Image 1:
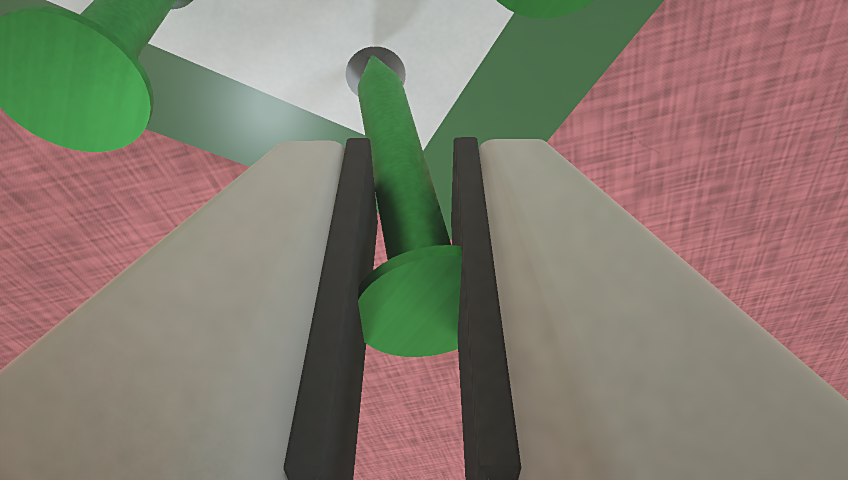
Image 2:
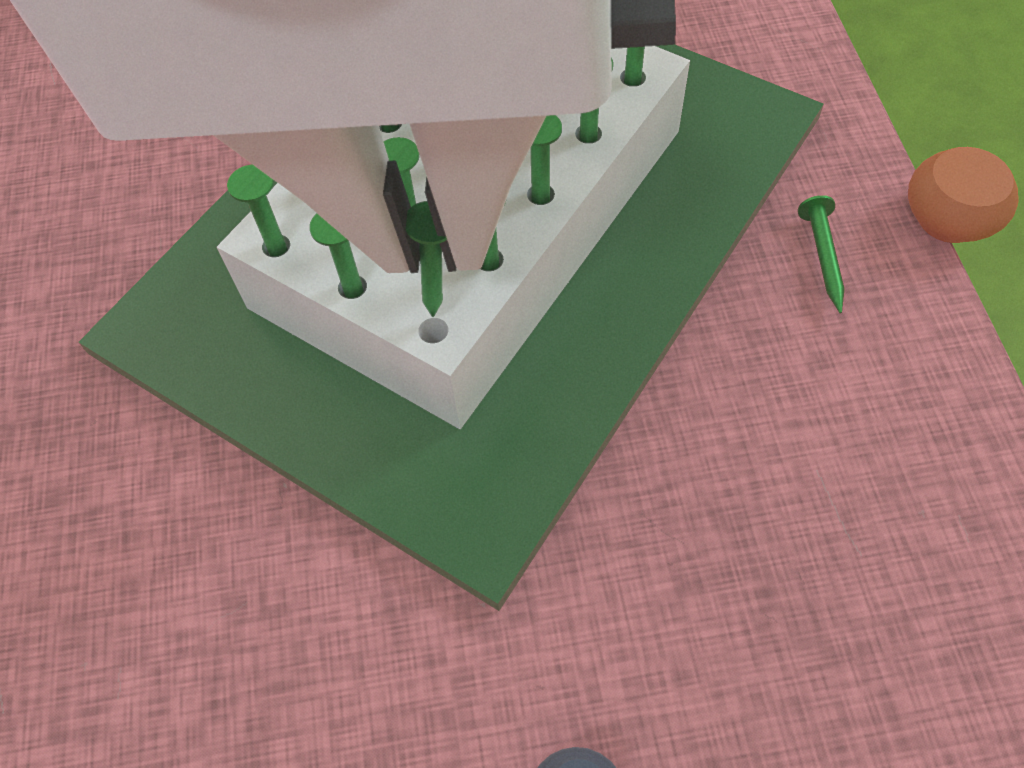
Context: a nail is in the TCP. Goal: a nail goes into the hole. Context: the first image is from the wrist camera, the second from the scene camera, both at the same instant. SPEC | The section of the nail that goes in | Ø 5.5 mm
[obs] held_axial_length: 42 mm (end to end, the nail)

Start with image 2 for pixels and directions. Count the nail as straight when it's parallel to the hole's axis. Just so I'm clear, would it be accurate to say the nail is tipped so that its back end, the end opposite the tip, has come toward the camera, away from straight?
Yes

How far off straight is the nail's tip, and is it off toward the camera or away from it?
2°, away from the camera

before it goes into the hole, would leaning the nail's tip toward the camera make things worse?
no

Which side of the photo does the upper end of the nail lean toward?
The right.

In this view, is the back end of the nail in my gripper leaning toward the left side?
No

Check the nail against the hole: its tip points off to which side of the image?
Left

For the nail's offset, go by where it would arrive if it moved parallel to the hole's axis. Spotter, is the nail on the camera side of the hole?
No

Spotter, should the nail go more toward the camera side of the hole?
Yes

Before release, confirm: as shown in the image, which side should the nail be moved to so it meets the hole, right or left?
Left
